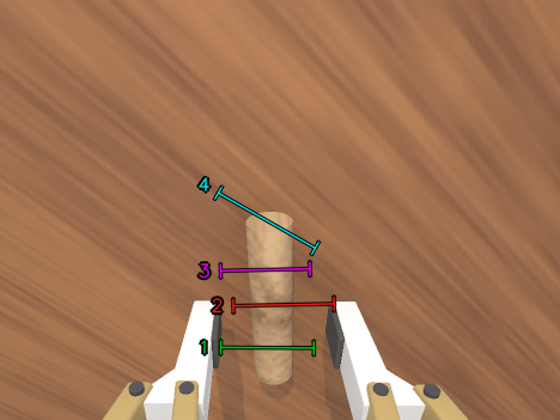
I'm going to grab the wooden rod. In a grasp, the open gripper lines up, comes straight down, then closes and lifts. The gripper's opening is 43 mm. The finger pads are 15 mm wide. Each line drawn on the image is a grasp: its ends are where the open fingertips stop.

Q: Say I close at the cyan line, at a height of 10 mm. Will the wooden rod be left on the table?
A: Yes
